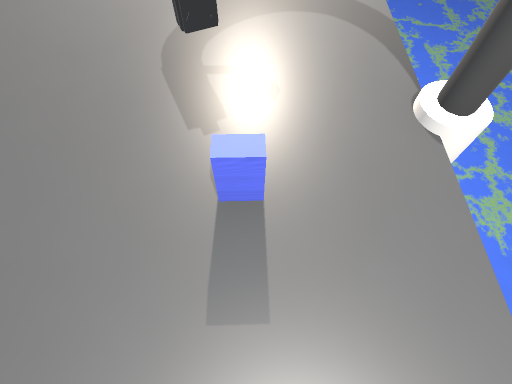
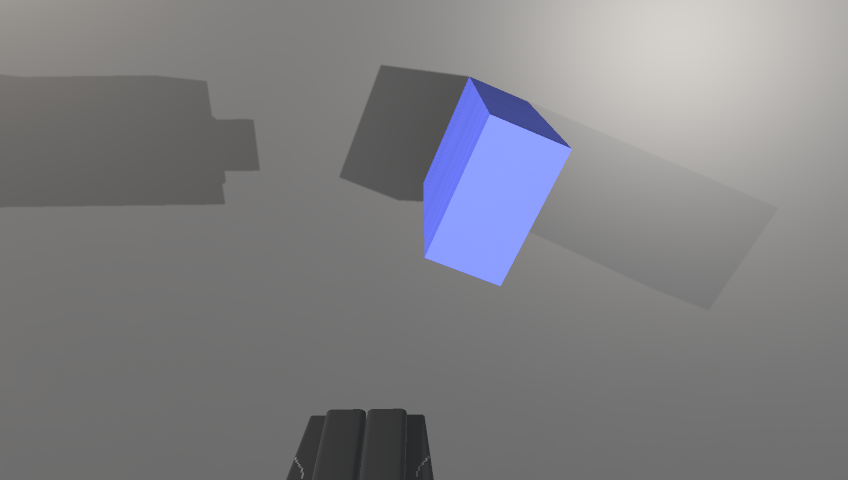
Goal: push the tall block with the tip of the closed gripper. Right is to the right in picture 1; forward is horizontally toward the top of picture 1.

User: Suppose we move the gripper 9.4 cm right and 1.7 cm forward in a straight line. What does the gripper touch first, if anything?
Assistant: Nothing
